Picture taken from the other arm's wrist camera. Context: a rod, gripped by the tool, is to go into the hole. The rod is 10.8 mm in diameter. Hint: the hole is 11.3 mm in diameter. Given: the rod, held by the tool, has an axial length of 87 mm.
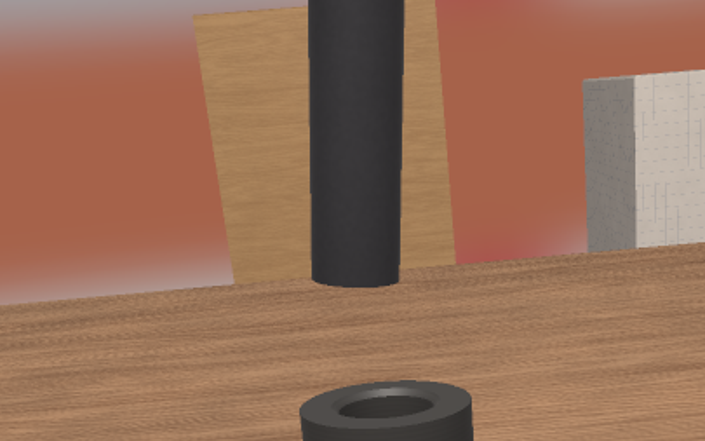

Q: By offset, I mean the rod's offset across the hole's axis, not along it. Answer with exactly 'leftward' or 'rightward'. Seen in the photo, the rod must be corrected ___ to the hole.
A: rightward

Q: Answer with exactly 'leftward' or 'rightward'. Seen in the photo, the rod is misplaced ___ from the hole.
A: leftward

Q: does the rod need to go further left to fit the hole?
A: no

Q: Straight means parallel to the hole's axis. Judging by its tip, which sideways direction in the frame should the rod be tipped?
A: Right

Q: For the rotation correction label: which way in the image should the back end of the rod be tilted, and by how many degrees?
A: Left, 5°

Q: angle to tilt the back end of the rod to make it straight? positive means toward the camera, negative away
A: -2°

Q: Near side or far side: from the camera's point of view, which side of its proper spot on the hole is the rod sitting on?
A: Far side

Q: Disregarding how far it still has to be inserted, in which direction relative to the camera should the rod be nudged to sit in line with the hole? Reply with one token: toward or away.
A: toward

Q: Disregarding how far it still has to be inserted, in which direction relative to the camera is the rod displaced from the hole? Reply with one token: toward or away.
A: away
